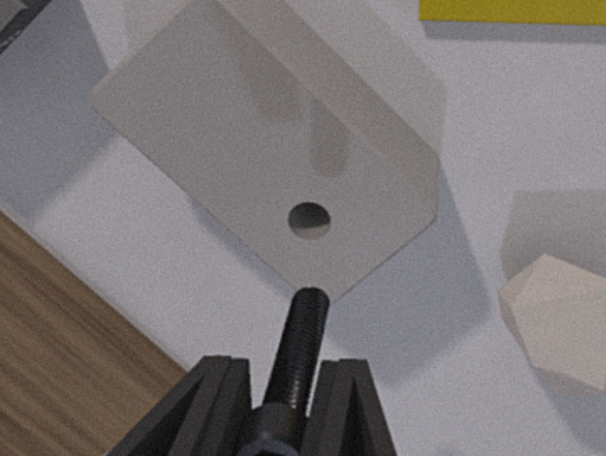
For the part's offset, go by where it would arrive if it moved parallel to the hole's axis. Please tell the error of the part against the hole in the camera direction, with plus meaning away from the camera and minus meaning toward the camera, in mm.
+1.9 mm
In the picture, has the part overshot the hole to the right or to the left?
It has overshot to the right.
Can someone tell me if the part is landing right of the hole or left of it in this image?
It's landing right of it.
